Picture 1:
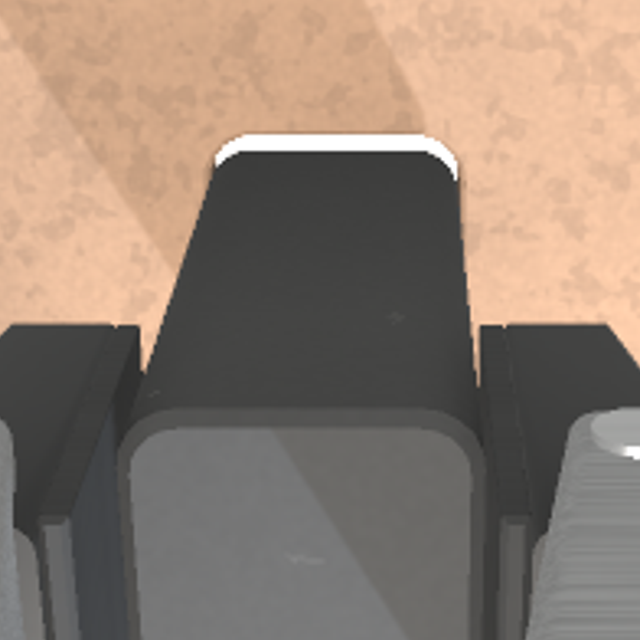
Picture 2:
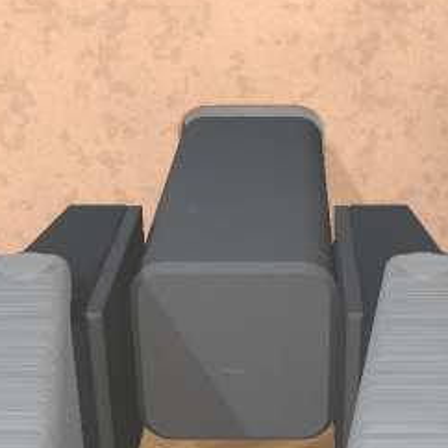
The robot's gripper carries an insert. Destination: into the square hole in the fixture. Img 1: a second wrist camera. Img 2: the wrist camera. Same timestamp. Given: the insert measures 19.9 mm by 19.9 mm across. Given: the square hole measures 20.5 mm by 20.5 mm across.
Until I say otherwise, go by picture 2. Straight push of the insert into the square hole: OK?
Yes. It's lined up and straight, so push it straight in.
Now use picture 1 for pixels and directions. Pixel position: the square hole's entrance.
(335, 259)
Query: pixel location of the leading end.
(335, 266)
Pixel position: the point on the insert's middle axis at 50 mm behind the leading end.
(306, 553)
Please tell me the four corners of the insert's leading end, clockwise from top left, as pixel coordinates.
(218, 156), (448, 156), (445, 370), (228, 370)
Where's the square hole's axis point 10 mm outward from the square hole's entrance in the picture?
(331, 299)
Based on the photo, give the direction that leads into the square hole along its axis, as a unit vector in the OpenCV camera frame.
[0.00, -0.44, 0.90]
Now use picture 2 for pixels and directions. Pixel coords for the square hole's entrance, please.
(252, 176)
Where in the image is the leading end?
(252, 182)
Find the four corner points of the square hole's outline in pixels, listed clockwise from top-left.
(180, 108), (323, 108), (321, 241), (186, 241)
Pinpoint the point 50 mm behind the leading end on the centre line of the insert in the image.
(236, 343)
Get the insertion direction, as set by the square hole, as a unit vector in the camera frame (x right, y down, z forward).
[0.00, -0.43, 0.90]
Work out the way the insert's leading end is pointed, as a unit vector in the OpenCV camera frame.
[0.00, -0.43, 0.90]
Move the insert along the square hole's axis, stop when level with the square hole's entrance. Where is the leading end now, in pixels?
(252, 177)
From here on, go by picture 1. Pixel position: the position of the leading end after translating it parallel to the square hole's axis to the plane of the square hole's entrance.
(335, 258)
